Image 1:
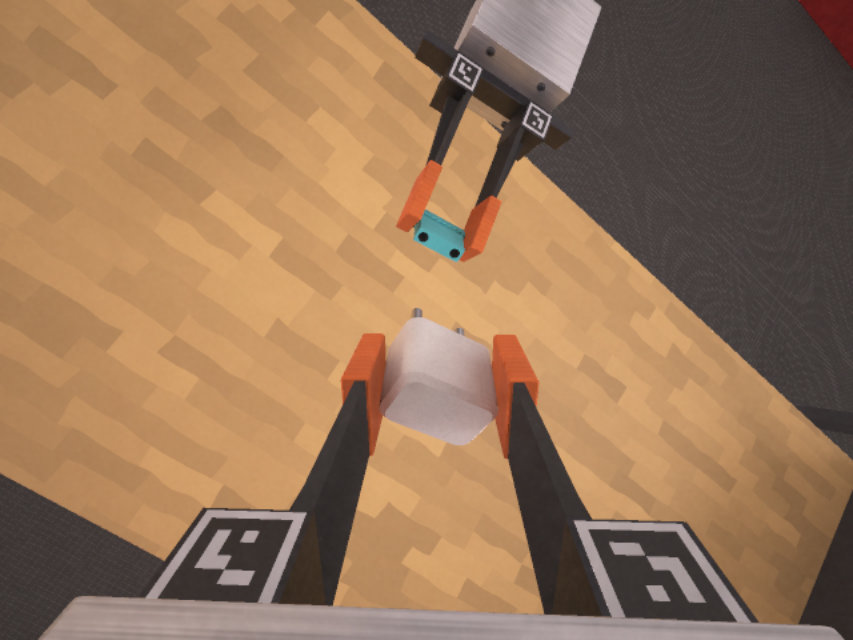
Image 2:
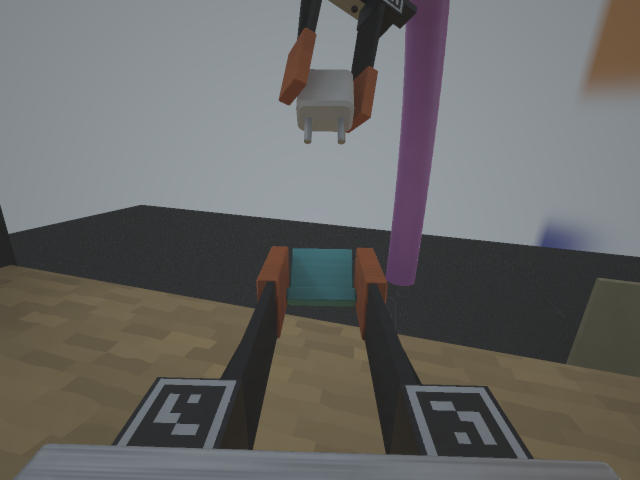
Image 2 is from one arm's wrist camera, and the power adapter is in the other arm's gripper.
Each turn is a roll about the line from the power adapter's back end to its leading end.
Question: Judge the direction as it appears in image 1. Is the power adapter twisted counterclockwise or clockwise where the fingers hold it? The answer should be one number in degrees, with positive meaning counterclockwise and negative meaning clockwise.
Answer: -29.9
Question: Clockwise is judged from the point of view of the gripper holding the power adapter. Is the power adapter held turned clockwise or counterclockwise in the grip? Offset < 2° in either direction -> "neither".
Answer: clockwise
